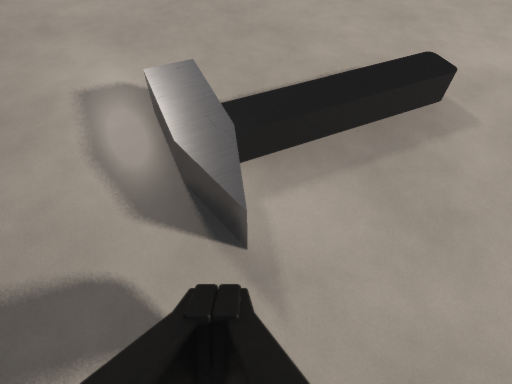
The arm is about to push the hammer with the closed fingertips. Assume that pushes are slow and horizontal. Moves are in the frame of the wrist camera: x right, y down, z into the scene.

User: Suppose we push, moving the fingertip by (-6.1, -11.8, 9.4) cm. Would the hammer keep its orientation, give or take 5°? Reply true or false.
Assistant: true

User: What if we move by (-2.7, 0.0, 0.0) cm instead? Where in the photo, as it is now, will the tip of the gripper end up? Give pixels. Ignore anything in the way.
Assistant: (137, 316)

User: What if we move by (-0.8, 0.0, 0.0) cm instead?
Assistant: (195, 316)

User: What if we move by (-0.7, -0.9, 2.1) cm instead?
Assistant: (205, 273)

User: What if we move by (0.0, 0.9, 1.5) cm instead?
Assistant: (222, 326)

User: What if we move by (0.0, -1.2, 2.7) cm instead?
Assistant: (225, 262)

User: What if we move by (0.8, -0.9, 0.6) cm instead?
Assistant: (244, 284)
